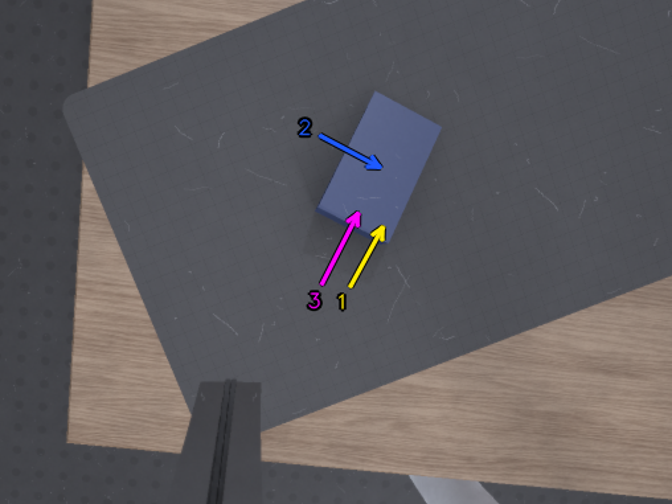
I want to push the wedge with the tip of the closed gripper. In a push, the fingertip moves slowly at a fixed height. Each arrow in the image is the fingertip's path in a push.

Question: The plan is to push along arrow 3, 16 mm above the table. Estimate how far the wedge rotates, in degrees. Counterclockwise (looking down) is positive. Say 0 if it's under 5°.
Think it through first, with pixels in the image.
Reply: The push goes from (322, 283) to (357, 213).
In the image, it goes mostly up.
The center of mass is at (372, 182).
The push's line passes through the center of mass.
Pushing up, through the center of mass, slides it with almost no turn.
Answer: 0
